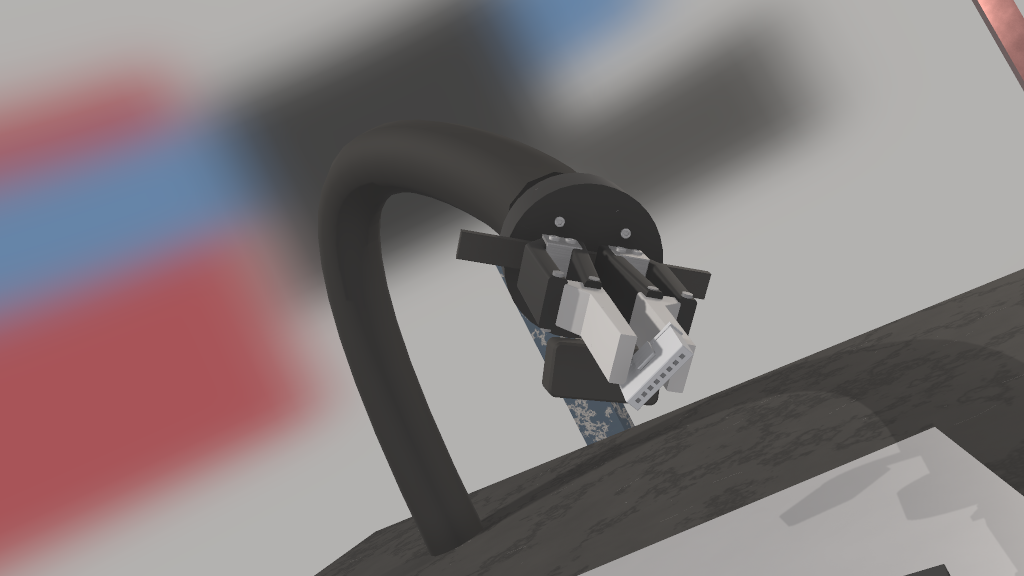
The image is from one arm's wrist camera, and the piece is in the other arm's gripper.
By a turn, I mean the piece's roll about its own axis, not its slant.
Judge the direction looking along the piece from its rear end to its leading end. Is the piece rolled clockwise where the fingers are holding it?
No
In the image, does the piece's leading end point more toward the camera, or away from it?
Toward
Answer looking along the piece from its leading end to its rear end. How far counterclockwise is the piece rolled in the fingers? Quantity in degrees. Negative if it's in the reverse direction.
-29
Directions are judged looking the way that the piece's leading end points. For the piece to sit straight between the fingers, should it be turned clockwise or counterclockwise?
Clockwise
